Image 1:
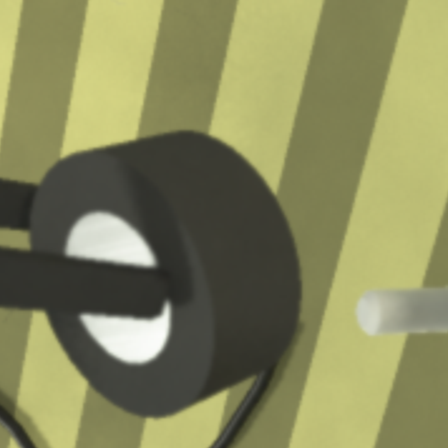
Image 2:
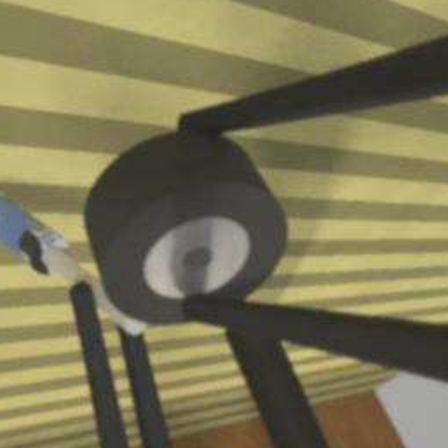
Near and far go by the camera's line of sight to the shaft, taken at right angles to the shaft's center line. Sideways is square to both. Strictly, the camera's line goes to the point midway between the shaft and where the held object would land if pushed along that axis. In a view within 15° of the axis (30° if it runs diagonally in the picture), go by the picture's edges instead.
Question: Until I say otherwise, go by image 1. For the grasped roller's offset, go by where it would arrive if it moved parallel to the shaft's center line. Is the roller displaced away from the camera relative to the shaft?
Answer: Yes
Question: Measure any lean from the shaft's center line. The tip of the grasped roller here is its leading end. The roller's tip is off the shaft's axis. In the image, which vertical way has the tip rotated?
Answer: Up
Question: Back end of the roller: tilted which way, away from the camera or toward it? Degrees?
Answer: Toward the camera, 24°
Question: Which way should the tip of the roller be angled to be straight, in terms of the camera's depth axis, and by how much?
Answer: Toward the camera, 24°
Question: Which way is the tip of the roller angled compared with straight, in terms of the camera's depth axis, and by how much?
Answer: Away from the camera, 24°
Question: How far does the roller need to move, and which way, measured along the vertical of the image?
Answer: 9.2 mm toward the bottom
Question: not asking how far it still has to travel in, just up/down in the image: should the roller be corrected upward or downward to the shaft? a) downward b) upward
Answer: a
